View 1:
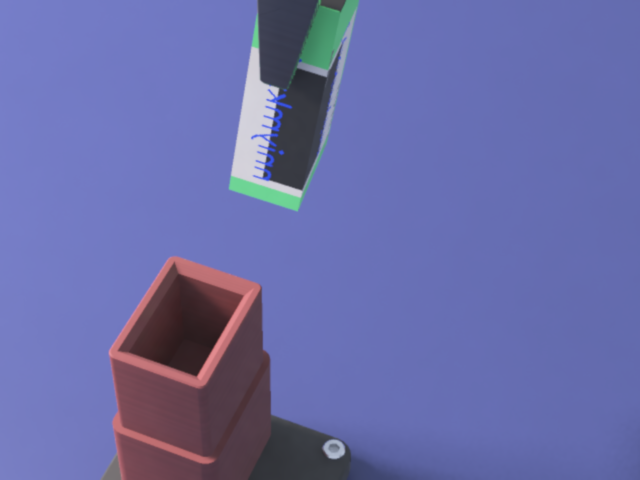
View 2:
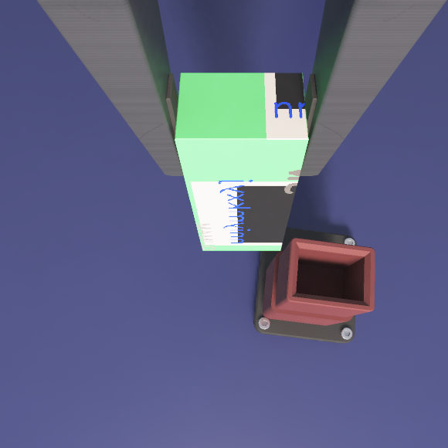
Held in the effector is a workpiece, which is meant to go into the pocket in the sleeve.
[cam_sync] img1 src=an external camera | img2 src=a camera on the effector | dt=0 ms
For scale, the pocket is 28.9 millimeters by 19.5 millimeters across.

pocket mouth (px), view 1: (187, 318)
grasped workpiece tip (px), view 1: (279, 166)
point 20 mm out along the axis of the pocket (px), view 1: (182, 269)
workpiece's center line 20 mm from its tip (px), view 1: (289, 110)
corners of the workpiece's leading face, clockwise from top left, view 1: (261, 123), (326, 143), (297, 211), (228, 189)
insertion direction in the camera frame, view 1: [-0.02, 0.66, 0.75]
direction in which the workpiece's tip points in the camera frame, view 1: [-0.16, 0.68, 0.72]
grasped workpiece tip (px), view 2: (241, 227)
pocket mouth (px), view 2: (332, 273)
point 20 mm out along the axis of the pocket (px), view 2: (347, 263)
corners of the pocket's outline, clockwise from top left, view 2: (300, 247), (366, 255), (365, 300), (296, 292)
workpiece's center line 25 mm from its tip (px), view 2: (241, 193)
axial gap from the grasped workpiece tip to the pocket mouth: 22 mm
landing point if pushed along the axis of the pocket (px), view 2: (238, 242)
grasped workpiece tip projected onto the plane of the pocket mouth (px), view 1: (279, 220)
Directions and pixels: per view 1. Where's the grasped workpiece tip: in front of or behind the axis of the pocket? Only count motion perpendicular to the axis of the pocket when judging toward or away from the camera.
behind
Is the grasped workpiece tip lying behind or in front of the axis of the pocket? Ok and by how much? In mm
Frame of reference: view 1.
33 mm behind
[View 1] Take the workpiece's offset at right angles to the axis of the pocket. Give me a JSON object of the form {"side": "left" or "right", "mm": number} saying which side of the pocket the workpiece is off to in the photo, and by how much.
{"side": "right", "mm": 26}
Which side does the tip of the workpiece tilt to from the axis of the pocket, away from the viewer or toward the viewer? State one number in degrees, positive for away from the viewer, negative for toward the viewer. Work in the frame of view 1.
-1
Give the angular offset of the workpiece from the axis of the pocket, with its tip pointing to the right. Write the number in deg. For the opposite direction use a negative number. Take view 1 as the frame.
-8
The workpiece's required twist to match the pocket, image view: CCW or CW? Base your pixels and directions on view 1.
CW
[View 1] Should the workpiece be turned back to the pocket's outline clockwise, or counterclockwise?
clockwise
